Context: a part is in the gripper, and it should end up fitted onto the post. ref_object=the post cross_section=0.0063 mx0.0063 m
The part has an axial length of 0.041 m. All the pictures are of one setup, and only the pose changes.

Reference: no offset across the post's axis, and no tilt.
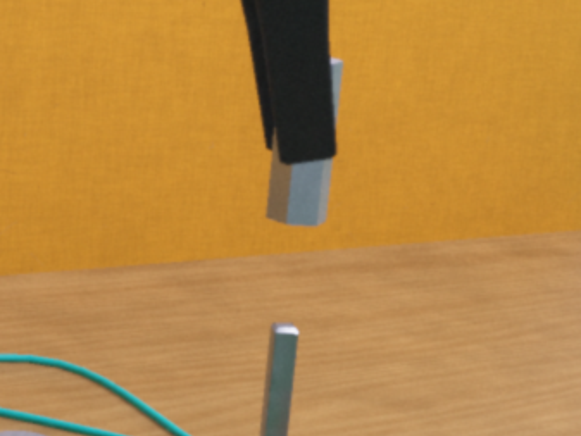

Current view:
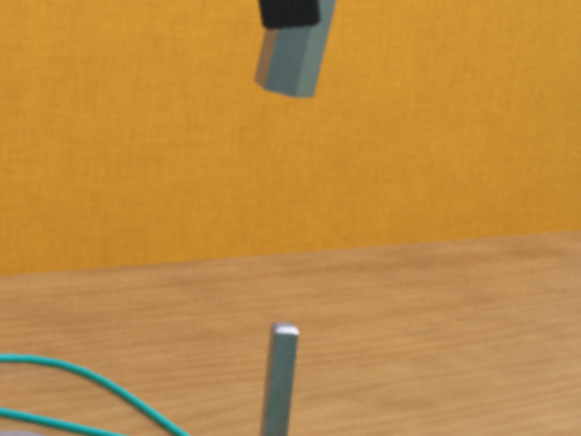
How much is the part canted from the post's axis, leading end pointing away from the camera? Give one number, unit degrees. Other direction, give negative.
2

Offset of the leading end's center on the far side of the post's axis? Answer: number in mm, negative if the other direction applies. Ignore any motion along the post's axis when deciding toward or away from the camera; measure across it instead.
6
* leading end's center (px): (283, 90)
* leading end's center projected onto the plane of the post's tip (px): (261, 316)
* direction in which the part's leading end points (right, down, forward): [-0.26, 0.91, 0.32]
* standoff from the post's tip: 59 mm

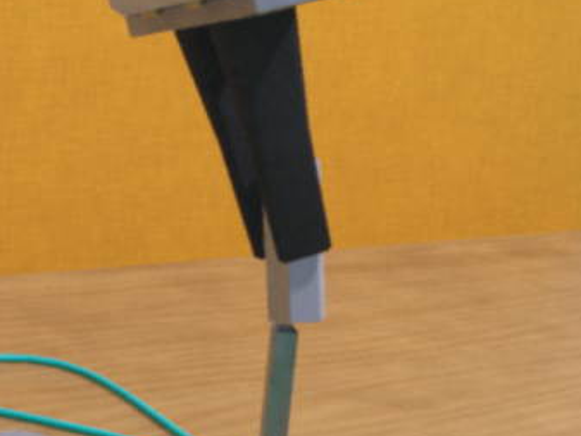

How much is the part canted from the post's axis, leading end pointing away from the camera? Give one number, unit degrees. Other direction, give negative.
-9

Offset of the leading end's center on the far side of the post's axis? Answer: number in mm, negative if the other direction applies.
-2
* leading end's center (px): (297, 320)
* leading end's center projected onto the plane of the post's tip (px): (296, 328)
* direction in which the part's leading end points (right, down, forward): [0.02, 0.99, 0.16]
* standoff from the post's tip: 2 mm

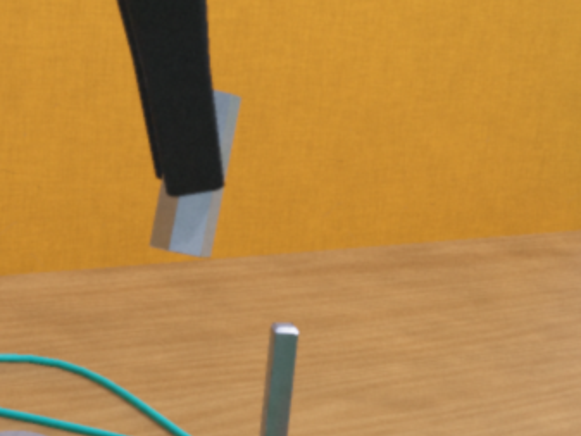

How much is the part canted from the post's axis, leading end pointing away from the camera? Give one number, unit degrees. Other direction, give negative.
-11

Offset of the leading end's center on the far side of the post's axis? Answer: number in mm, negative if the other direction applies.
-5
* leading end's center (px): (179, 252)
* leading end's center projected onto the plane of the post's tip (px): (174, 319)
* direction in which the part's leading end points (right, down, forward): [-0.21, 0.97, 0.10]
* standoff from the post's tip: 18 mm

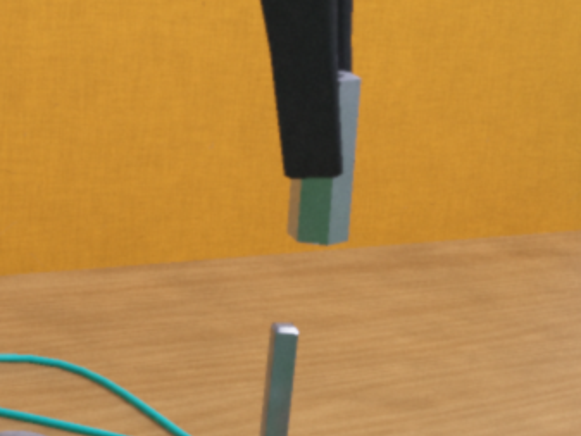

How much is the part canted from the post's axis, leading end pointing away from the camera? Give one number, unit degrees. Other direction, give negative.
2

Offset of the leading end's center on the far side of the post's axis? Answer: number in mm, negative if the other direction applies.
-7
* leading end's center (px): (317, 237)
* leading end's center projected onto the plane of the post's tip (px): (306, 335)
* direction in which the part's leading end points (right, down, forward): [-0.11, 0.93, 0.35]
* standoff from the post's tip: 26 mm

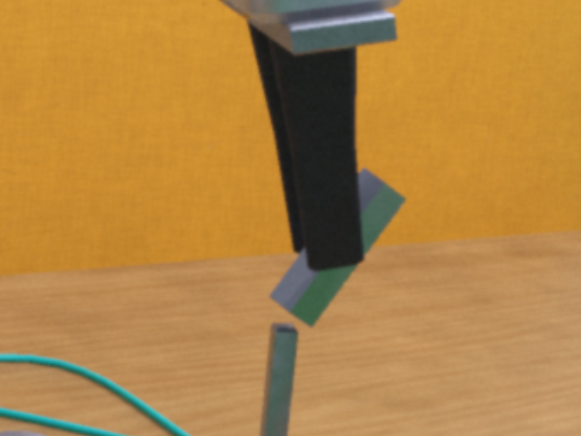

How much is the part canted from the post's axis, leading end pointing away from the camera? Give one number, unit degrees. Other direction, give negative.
-10

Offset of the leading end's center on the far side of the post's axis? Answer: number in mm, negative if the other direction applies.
-1
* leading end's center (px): (290, 311)
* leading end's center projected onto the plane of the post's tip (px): (289, 327)
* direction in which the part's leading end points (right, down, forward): [-0.60, 0.80, 0.05]
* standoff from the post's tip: 4 mm

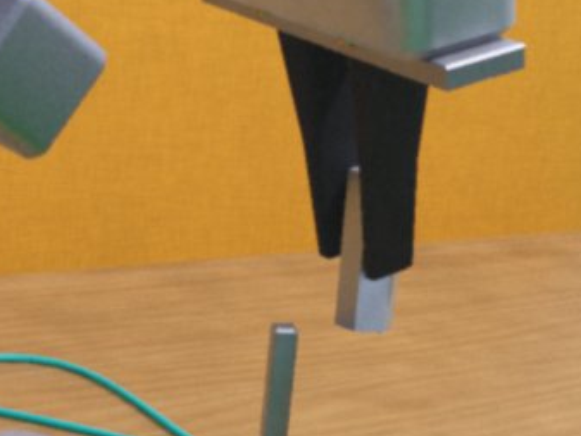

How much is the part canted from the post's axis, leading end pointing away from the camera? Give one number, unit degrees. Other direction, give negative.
-3

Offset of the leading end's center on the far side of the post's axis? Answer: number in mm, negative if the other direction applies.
5
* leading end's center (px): (363, 327)
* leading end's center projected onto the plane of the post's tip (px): (362, 329)
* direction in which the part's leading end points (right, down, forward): [-0.12, 0.96, 0.25]
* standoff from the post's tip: 1 mm

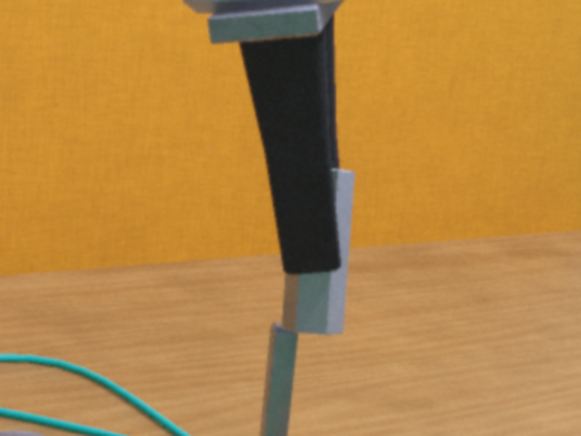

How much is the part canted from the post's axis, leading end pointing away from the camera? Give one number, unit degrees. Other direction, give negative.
-9

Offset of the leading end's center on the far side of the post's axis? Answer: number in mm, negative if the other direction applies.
-10
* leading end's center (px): (312, 331)
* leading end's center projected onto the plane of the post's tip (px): (311, 338)
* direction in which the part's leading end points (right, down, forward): [-0.09, 0.98, 0.16]
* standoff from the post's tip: 2 mm
